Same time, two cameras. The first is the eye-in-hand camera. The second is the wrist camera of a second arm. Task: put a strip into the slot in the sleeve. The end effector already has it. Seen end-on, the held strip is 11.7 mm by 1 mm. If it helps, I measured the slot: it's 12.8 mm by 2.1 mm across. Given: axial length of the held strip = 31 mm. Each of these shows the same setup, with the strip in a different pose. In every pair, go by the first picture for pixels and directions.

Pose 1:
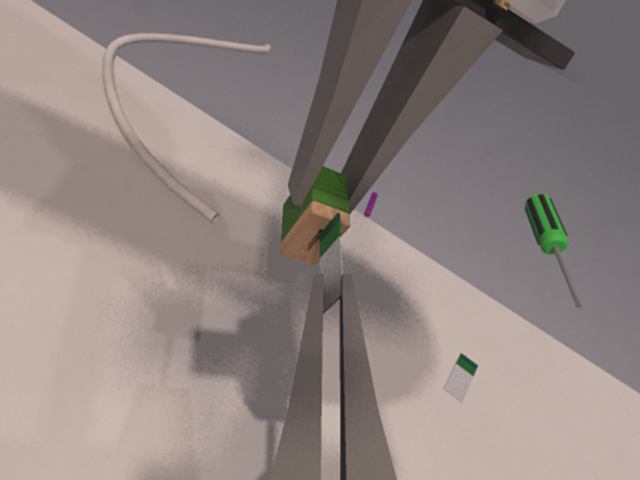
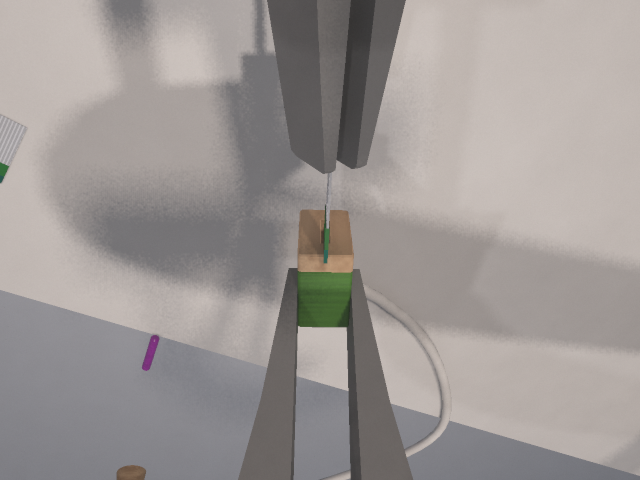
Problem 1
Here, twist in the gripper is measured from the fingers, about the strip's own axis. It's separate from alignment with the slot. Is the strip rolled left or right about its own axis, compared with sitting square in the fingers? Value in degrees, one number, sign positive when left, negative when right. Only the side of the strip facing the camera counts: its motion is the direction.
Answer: -28
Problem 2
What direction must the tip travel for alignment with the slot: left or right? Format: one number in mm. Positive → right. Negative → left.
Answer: -5
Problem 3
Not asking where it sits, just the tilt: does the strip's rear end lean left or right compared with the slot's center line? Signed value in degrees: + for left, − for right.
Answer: 0
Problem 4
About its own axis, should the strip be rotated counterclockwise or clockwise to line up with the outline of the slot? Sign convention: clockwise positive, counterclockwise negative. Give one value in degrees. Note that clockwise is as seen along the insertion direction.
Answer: -1

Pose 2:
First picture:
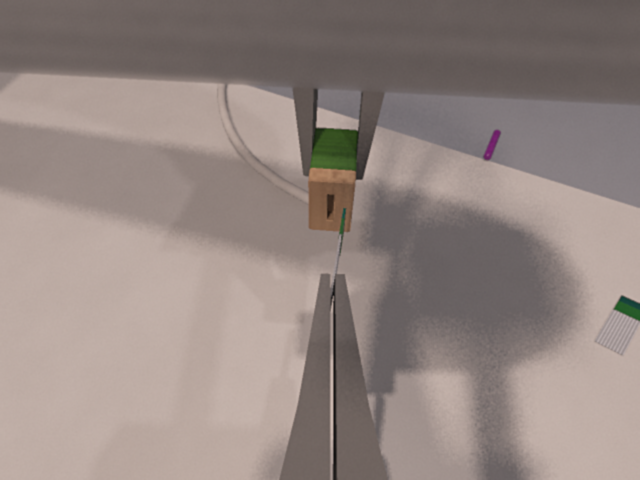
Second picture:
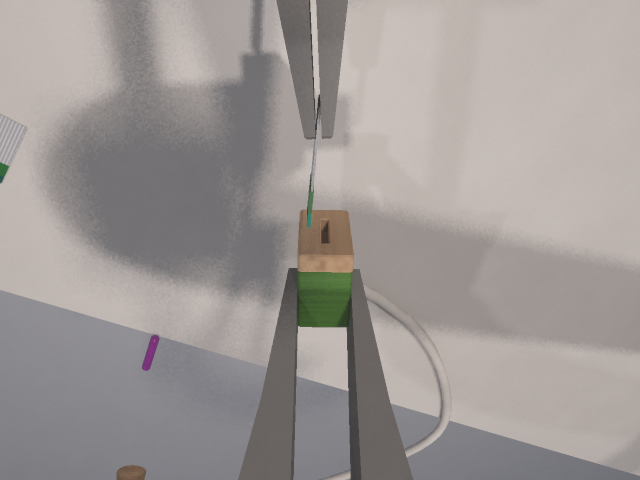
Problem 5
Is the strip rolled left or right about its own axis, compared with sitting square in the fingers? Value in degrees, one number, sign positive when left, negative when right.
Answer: 0
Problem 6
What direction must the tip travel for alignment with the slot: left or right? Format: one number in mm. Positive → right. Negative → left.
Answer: -4
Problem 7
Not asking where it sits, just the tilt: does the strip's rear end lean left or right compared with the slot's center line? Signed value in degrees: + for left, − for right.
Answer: 4
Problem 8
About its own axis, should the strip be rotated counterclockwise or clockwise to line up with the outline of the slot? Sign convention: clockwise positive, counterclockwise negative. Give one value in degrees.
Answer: 0

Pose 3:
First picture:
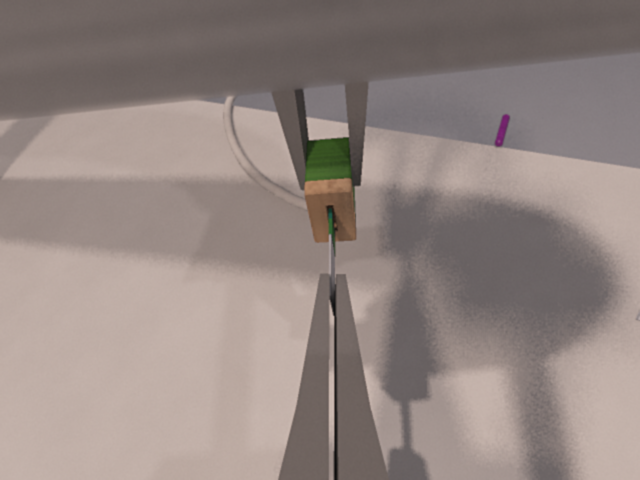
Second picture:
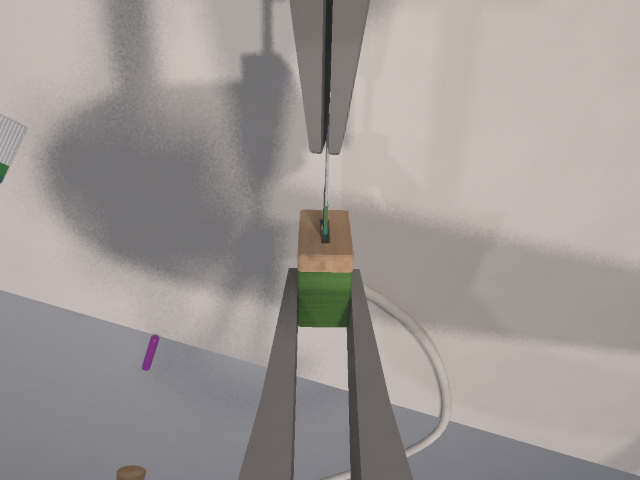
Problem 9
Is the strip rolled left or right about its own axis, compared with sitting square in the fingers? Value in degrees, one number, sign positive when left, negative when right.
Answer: 8
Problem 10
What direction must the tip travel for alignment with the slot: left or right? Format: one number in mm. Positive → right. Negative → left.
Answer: 0
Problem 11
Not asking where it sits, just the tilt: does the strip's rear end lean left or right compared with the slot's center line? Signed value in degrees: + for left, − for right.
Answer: 0
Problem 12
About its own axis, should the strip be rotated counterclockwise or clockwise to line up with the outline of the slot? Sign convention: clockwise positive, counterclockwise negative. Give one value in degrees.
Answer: 0

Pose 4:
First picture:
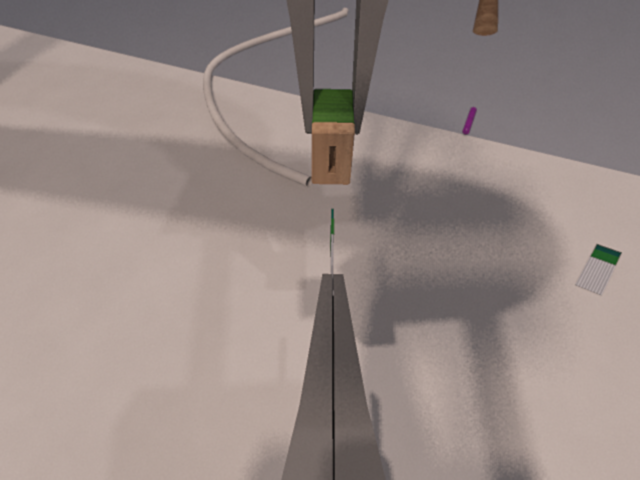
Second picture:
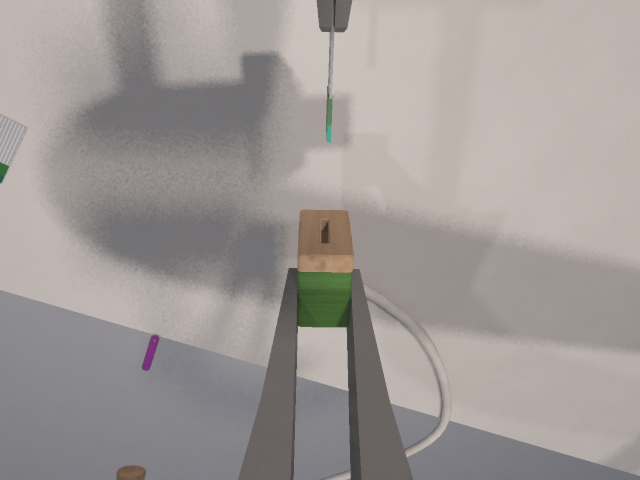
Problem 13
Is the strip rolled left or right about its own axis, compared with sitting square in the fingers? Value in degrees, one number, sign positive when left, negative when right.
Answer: 0
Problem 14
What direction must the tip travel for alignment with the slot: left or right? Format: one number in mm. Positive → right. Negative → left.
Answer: 0
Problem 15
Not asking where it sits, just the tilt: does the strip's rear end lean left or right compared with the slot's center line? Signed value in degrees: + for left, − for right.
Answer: 0
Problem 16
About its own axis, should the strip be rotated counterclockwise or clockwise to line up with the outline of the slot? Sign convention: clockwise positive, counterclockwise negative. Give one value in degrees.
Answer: 0
